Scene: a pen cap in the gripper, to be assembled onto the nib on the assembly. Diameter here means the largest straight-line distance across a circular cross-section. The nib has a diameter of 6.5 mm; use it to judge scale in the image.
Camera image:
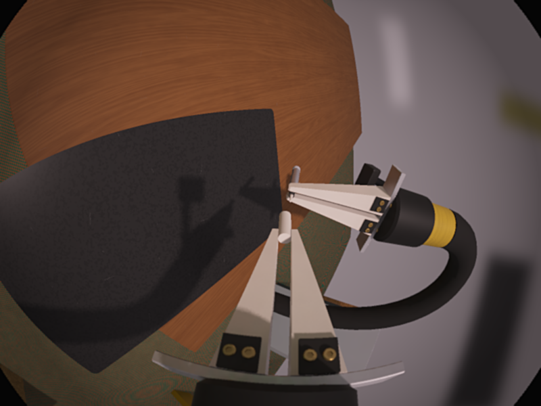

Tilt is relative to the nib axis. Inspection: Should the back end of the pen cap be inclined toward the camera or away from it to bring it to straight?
The back end should be inclined 3° away from the camera.
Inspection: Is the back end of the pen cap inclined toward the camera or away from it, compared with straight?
The back end is inclined 3° toward the camera.
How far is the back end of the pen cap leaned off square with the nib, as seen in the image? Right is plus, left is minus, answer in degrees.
6°
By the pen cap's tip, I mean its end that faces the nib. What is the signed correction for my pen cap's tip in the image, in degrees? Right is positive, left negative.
6°
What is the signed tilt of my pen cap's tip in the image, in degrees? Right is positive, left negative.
-6°
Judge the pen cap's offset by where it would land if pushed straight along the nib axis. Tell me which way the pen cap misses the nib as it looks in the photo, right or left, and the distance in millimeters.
Left, 2.2 millimeters
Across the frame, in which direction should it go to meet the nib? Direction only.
right
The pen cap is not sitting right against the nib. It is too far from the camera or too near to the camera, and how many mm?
Too far from the camera, by 2.4 mm.
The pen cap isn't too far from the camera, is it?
Yes, it is.
